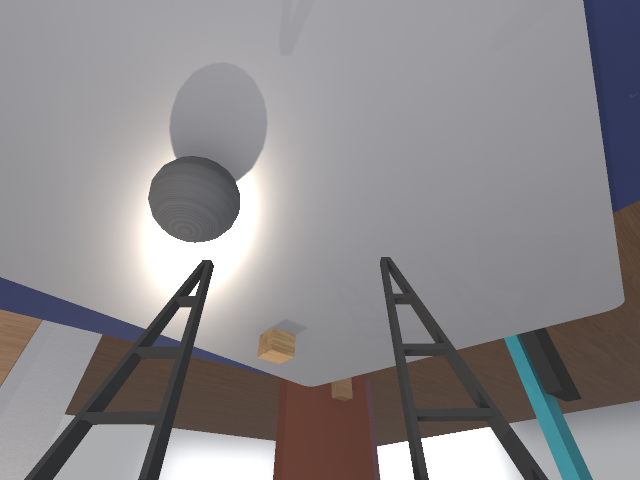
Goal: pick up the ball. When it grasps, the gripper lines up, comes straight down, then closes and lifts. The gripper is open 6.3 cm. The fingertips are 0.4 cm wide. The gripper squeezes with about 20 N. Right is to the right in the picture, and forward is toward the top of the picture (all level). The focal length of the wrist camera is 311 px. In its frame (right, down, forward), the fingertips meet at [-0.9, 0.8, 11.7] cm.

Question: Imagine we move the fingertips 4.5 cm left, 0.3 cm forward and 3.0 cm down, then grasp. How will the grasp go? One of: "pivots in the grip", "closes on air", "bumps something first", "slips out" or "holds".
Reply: holds

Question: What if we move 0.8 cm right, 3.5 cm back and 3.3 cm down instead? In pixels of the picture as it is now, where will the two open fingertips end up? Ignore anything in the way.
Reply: [258, 253] and [377, 251]

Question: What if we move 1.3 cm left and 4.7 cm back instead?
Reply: [211, 320] and [340, 318]

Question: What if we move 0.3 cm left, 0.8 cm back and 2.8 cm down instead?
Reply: [223, 225] and [362, 222]

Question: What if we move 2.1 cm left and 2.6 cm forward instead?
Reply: [123, 212] and [325, 208]
